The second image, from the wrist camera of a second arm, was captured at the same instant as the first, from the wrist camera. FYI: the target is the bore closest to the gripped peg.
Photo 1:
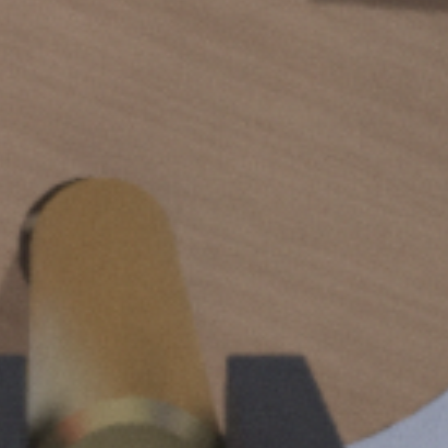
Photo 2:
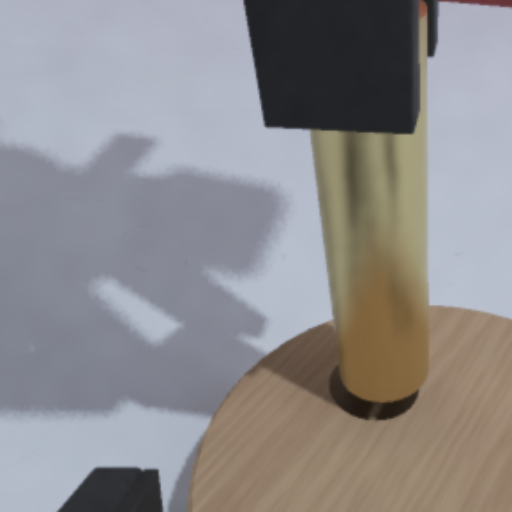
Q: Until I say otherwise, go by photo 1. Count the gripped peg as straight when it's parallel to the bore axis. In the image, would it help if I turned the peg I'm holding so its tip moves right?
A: Yes
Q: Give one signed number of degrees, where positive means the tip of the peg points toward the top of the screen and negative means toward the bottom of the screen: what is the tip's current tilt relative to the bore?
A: 6.4
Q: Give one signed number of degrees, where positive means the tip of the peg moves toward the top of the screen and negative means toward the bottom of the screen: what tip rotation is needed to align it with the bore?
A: -6.4
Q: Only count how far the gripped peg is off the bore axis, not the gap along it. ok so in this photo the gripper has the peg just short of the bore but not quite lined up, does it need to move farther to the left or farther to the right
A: farther to the left
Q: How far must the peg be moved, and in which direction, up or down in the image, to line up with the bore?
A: 2 mm down
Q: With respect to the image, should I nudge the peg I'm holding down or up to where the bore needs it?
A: down
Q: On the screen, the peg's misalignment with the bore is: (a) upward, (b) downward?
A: (a) upward
